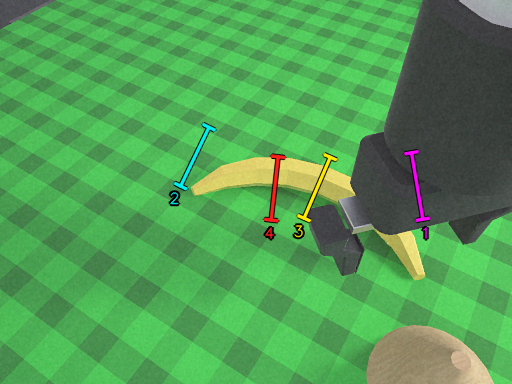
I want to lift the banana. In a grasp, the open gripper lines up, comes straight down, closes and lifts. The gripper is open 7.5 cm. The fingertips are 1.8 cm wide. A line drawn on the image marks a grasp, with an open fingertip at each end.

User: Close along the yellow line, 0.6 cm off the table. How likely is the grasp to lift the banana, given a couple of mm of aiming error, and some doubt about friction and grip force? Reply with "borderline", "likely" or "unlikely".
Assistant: likely
